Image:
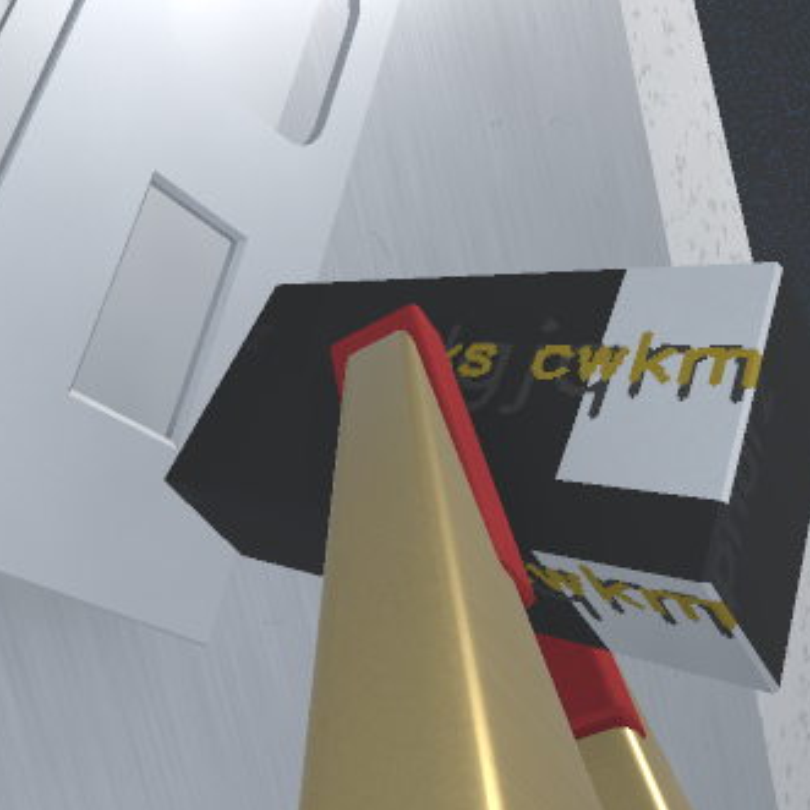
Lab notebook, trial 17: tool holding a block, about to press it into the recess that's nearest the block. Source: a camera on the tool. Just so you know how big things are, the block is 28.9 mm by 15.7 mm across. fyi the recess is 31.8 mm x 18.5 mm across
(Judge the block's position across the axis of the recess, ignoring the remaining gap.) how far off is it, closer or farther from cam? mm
closer, 0.9 mm

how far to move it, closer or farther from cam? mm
farther, 0.9 mm

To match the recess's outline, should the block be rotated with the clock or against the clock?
against

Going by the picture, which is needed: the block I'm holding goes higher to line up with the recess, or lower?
higher

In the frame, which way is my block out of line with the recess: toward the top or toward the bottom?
bottom
